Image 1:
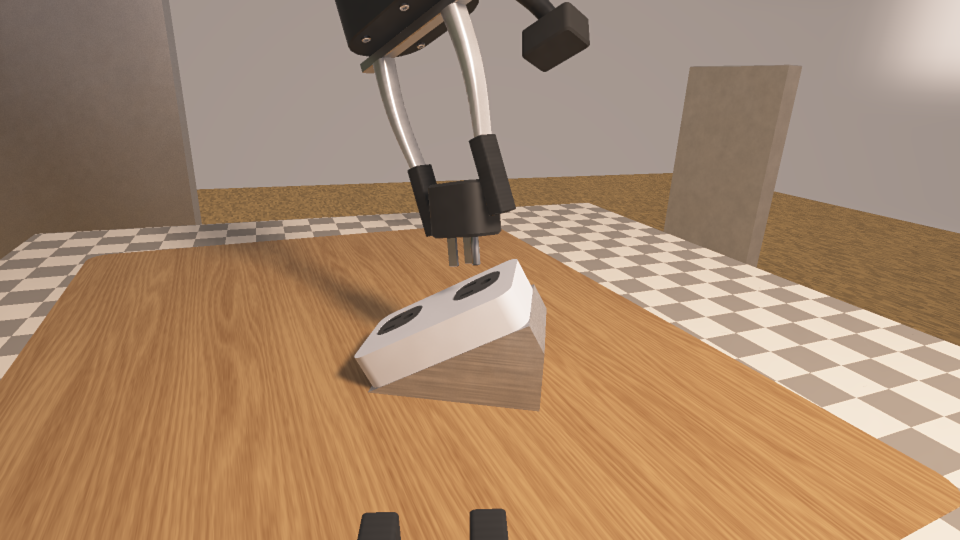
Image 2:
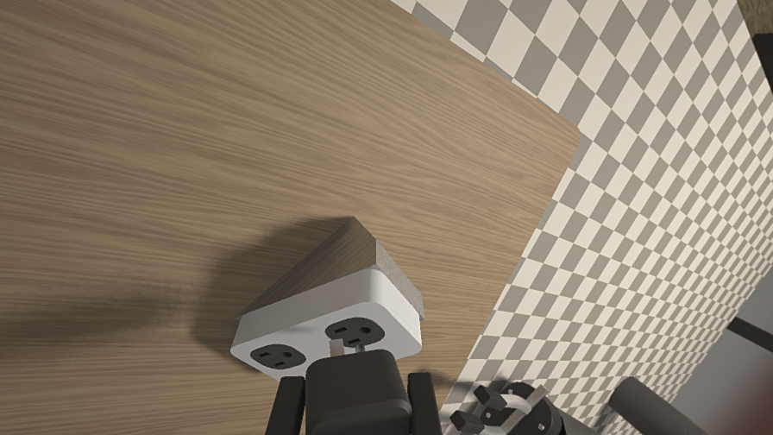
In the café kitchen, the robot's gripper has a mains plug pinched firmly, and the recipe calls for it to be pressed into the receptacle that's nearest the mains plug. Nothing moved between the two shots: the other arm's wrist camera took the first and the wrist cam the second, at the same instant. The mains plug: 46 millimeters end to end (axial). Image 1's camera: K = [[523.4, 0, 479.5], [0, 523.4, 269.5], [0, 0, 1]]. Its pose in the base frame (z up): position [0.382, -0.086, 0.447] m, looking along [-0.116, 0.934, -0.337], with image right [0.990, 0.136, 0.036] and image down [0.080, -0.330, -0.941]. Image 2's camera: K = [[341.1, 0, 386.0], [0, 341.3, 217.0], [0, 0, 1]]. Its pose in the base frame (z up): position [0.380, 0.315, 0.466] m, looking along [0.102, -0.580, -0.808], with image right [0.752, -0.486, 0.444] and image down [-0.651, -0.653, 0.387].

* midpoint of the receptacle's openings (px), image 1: (476, 285)
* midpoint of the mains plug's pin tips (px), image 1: (468, 265)
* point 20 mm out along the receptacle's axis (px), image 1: (459, 254)
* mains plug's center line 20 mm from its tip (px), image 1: (465, 229)
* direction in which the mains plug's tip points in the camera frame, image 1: [0.07, 0.99, 0.10]
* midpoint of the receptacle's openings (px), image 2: (354, 333)
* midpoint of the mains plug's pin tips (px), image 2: (347, 349)
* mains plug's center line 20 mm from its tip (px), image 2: (352, 381)
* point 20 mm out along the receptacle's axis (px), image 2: (352, 372)
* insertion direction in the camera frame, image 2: [-0.01, -0.66, 0.75]
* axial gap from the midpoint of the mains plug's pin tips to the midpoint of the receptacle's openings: 11.2 mm
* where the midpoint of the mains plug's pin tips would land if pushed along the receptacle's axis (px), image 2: (349, 328)
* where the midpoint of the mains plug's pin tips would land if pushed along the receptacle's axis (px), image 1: (477, 282)

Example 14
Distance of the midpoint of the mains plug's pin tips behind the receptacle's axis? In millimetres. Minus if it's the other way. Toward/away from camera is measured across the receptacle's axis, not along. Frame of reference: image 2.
-4.6

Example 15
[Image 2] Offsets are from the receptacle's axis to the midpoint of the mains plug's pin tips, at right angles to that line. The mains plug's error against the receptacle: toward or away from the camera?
Toward

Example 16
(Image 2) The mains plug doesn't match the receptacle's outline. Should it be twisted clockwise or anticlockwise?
anticlockwise

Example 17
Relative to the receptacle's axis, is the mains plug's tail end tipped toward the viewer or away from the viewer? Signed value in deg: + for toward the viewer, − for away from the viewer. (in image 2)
23

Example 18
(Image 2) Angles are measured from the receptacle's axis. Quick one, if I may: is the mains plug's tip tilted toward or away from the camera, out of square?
Away

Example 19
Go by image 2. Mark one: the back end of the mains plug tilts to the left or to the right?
right

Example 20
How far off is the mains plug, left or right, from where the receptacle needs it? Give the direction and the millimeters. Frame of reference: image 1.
1.7 mm right

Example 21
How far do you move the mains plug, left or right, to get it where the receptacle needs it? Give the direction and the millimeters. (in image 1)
1.7 mm left
